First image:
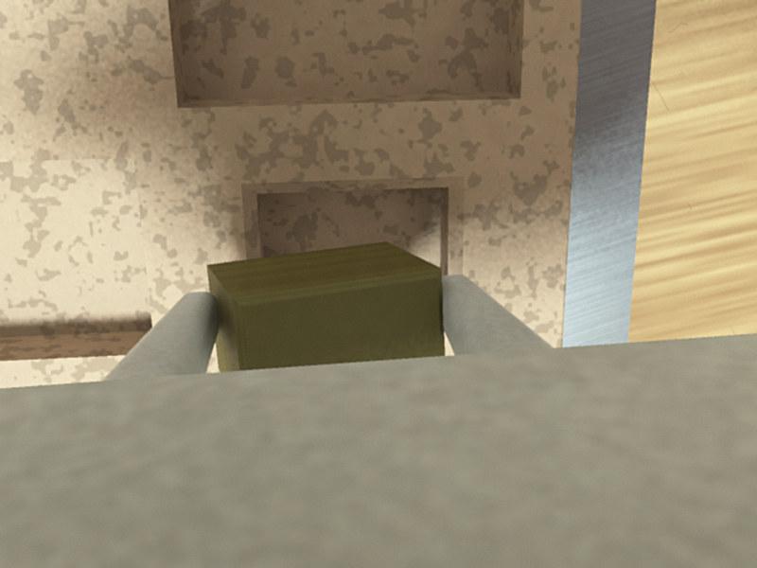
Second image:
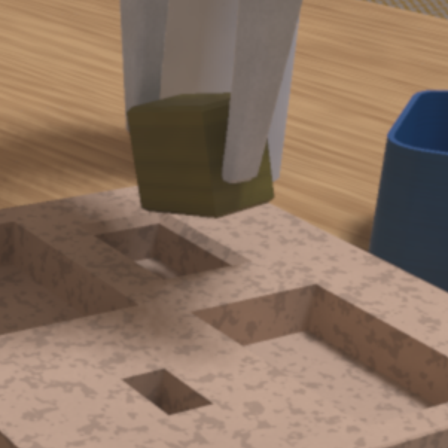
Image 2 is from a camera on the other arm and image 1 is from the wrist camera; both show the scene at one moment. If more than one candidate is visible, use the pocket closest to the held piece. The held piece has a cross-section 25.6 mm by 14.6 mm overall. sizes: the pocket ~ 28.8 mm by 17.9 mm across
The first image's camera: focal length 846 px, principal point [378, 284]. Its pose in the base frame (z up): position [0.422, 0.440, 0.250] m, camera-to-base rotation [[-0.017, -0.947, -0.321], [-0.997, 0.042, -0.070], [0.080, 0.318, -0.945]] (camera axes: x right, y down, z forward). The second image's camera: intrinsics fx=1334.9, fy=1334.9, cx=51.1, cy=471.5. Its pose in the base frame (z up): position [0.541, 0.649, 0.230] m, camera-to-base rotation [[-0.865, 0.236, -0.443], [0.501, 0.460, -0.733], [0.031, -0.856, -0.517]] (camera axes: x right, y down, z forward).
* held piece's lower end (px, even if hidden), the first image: [302, 302]
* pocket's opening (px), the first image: [355, 251]
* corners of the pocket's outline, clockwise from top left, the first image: [255, 196], [450, 189], [449, 302], [263, 311]
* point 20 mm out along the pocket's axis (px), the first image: [364, 295]
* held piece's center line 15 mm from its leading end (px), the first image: [332, 329]
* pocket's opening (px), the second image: [162, 243]
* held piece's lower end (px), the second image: [206, 207]
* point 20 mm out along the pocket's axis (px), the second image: [170, 149]
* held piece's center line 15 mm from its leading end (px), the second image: [196, 132]
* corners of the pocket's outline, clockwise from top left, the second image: [90, 227], [159, 214], [238, 259], [166, 274]
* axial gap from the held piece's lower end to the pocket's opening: 9.8 mm
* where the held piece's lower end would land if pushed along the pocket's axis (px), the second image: [202, 252]
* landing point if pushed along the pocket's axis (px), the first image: [302, 280]
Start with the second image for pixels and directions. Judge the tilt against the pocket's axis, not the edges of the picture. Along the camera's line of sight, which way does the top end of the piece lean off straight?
Away from the camera
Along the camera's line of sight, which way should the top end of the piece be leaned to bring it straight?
Toward the camera
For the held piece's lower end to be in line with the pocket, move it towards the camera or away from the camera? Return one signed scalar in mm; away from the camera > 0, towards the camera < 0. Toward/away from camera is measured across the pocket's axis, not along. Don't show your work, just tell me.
4.0
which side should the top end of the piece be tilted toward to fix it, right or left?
right
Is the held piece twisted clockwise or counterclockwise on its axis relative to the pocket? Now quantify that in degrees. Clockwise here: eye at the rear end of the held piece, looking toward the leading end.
2° counterclockwise
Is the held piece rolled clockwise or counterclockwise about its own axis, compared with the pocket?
counterclockwise
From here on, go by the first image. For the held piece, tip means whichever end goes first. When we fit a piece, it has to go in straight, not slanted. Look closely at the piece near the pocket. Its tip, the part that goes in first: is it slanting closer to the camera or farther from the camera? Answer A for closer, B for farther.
B
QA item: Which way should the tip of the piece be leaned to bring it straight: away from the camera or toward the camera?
The tip should be leaned 5° toward the camera.
